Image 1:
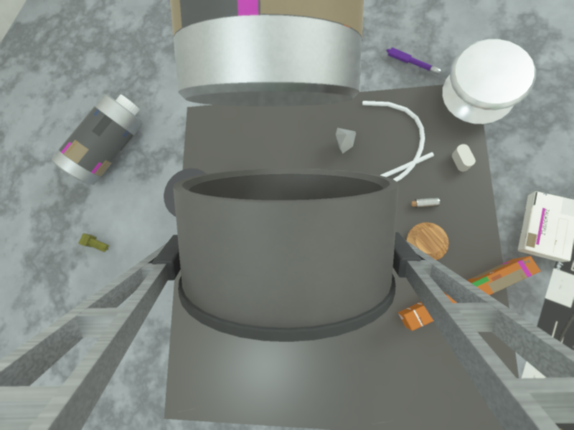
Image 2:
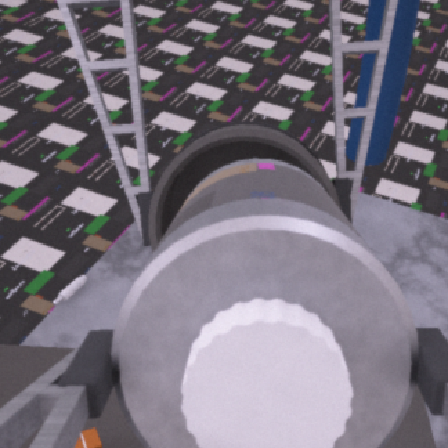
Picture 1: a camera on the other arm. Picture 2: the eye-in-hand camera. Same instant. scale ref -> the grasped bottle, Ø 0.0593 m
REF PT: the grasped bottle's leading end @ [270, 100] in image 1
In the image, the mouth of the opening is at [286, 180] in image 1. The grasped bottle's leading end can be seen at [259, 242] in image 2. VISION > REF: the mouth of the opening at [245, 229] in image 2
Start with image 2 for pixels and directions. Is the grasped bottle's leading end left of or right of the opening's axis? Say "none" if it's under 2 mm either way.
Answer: right

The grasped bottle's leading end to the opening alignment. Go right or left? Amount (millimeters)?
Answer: left, 5 mm

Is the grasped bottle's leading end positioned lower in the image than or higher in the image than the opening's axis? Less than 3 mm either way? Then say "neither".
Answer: neither

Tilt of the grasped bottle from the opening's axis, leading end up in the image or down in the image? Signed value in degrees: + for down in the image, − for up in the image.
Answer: 0
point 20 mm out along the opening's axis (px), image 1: [285, 122]
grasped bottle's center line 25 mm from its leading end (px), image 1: [268, 18]
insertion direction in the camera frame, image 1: [0.01, 0.97, 0.25]
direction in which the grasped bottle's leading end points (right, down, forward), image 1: [0.01, 0.97, 0.25]
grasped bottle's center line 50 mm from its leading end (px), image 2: [261, 281]
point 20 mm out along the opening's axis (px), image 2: [244, 239]
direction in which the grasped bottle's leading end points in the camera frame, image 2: [-0.01, -0.32, 0.95]
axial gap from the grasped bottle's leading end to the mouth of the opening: 27 mm
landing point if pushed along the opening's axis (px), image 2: [258, 227]
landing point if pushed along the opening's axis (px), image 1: [271, 180]
